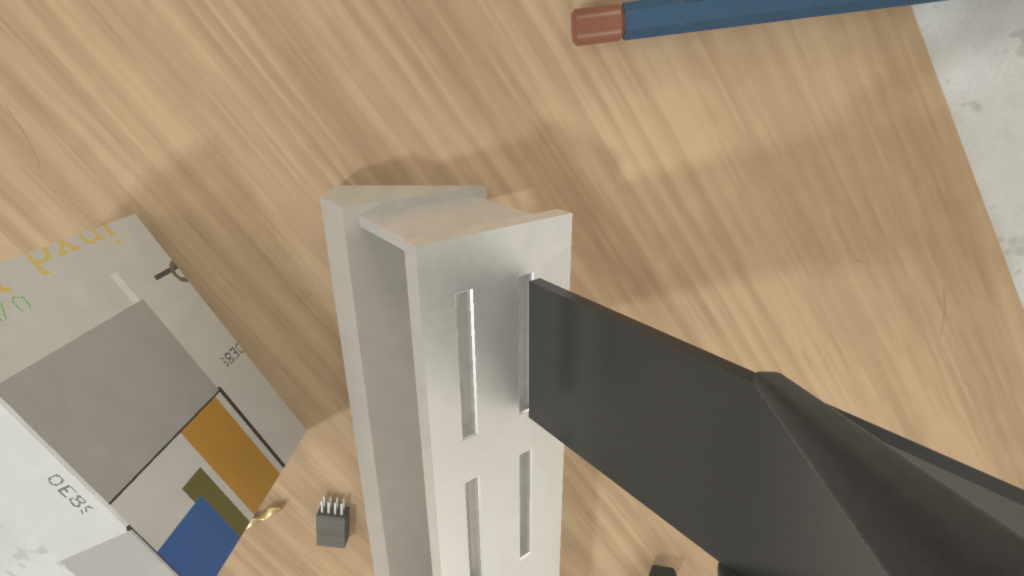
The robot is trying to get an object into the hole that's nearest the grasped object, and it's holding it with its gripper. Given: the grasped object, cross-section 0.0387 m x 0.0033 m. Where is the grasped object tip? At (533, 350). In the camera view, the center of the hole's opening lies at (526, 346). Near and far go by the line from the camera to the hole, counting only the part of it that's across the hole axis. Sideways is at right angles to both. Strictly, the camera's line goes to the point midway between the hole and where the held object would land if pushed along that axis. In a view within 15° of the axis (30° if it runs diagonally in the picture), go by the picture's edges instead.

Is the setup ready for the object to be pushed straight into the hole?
Yes. It's lined up and straight, so guide it straight in.
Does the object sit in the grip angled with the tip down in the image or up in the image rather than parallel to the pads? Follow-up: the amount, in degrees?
0 deg
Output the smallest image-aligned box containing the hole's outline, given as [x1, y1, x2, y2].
[520, 273, 532, 413]
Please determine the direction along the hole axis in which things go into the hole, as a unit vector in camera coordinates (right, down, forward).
[-0.60, -0.30, 0.74]
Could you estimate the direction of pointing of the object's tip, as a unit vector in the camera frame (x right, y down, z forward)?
[-0.60, -0.29, 0.74]
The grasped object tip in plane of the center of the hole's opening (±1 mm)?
no
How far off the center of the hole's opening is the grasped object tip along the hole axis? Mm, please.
2.7 mm
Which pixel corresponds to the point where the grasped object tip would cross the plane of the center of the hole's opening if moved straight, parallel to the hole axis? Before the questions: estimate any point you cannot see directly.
(526, 346)
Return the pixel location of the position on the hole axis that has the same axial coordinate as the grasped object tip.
(533, 350)
